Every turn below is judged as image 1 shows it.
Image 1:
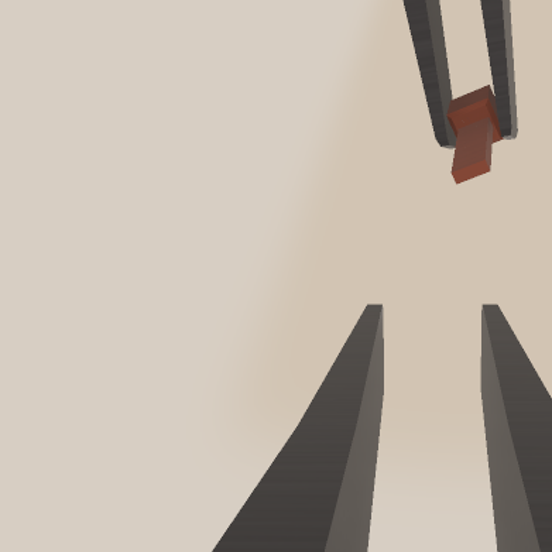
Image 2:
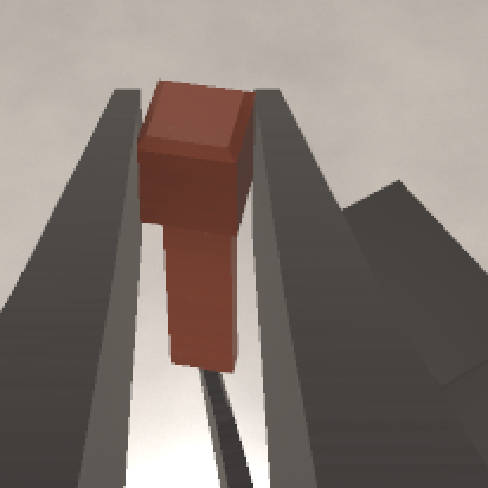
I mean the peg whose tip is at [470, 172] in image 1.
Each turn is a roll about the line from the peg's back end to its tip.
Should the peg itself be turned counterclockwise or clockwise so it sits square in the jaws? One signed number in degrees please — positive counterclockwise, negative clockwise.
-13
